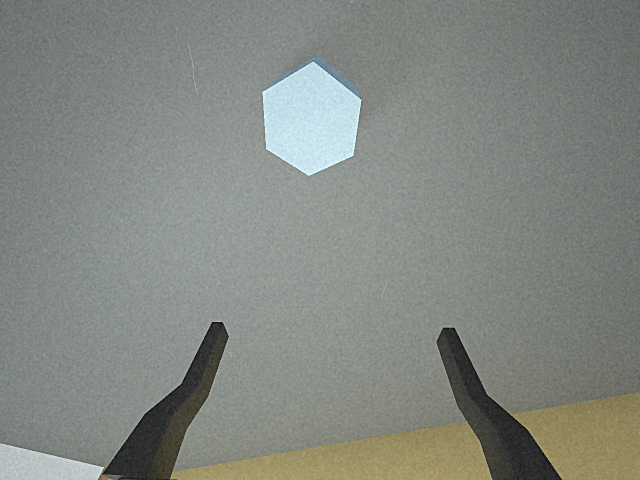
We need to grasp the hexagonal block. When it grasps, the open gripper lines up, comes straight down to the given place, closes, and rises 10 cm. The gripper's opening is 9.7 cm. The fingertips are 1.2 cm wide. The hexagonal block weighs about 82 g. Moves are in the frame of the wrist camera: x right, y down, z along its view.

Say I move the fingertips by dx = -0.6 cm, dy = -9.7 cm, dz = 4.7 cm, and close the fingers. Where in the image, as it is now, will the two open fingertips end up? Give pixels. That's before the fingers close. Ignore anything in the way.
(242, 153) and (395, 153)

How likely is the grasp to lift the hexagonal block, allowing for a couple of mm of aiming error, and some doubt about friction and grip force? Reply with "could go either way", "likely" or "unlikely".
unlikely

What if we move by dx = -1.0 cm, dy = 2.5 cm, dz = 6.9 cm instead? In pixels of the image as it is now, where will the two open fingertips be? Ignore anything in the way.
(245, 332) and (381, 336)

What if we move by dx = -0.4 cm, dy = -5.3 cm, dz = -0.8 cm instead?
(211, 214) and (438, 216)

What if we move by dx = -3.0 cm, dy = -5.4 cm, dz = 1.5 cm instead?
(177, 215) and (366, 216)

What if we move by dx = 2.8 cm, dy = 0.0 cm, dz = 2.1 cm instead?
(291, 316) and (474, 321)

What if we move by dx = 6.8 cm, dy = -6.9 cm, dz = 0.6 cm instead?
(370, 183) and (579, 183)

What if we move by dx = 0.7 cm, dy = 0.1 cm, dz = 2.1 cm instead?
(253, 319) and (435, 323)
